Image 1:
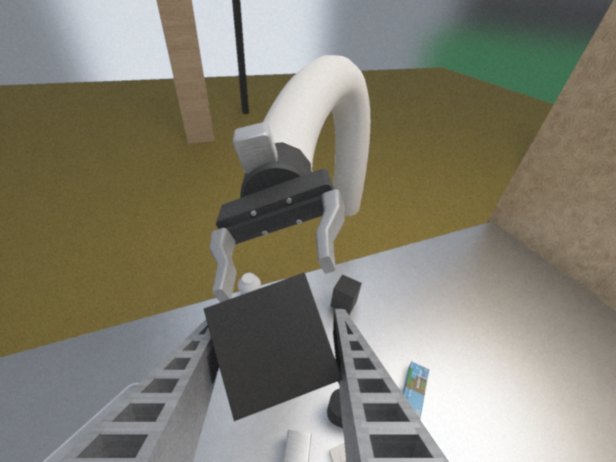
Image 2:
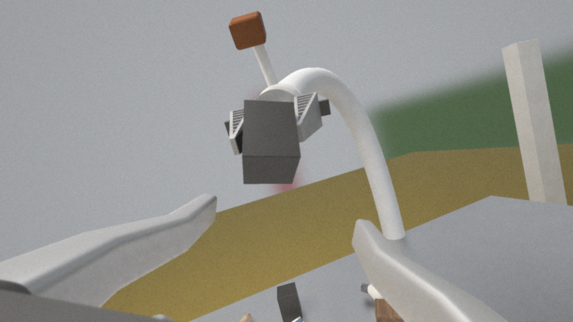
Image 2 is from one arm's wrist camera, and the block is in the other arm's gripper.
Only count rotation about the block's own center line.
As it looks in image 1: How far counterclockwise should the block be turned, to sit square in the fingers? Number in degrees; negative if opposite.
-19.6
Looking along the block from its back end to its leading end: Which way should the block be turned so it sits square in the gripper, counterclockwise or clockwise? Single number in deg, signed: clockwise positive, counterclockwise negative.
19.6
